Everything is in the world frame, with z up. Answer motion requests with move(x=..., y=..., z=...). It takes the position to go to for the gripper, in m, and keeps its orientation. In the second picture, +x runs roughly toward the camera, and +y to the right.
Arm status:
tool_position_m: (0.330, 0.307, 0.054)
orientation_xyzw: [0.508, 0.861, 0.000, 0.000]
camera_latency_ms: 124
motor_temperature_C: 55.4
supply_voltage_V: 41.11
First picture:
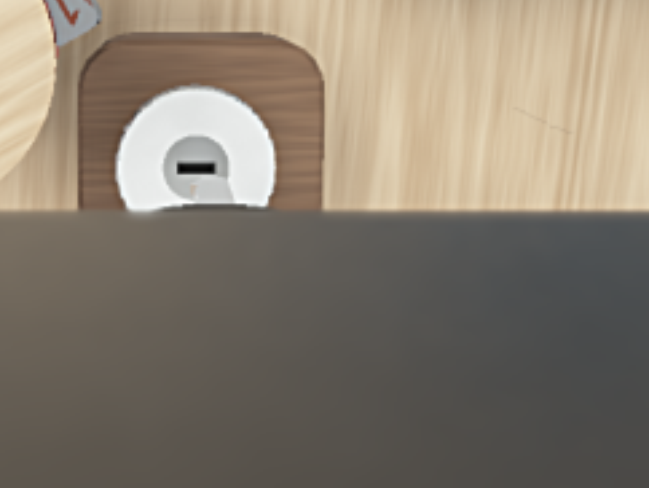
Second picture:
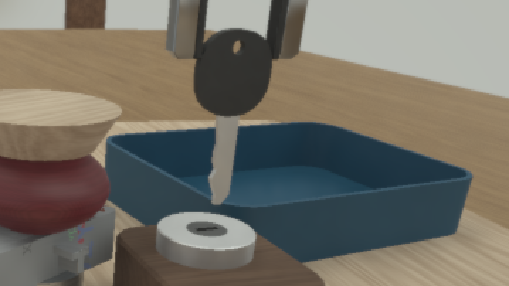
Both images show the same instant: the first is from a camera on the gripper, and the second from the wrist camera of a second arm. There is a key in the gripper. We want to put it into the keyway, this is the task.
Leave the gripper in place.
move(x=0.330, y=0.307, z=0.054)
